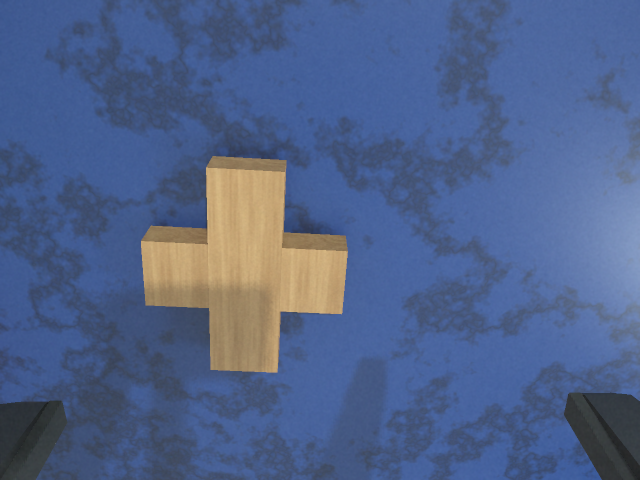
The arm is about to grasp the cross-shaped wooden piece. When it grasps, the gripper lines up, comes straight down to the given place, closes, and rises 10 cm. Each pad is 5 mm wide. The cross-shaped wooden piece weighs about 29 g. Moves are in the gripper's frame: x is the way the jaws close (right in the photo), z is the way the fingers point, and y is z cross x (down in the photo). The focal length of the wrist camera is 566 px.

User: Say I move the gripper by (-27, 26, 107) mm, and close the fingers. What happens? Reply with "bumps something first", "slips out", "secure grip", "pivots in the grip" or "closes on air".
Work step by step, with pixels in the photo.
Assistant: Open fingertips: (121, 267) and (362, 264)
Their height above the table: 11 mm
Way in: clear.
The fingers overlap it by 3 mm from their tips.
Width at the pads: 73 mm
Once gripped, the pads press on it head-on.
Weight: about 29 g
Center of mass: (246, 270), 3 mm horizontally from the middle of where it's gripped
The pads can hold that.
Answer: secure grip
